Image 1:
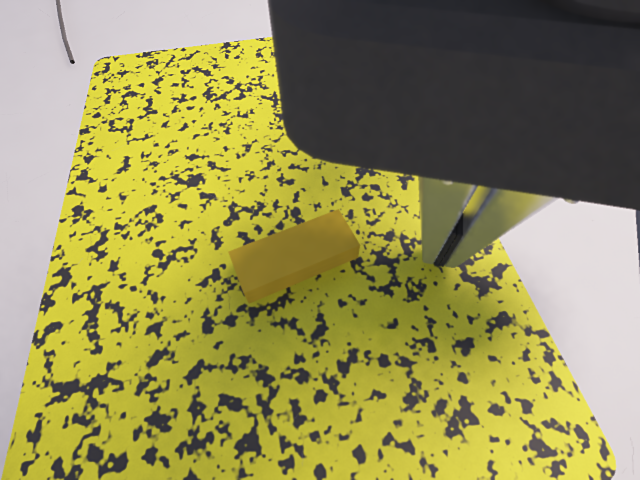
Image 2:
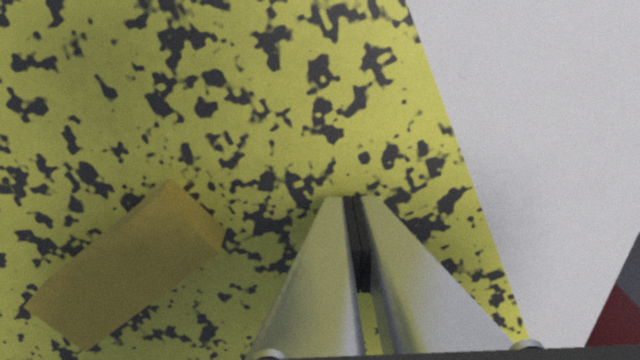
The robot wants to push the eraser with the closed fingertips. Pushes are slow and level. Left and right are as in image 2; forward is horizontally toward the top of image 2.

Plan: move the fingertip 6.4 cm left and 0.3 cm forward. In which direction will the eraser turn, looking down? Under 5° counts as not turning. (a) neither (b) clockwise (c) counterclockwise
c
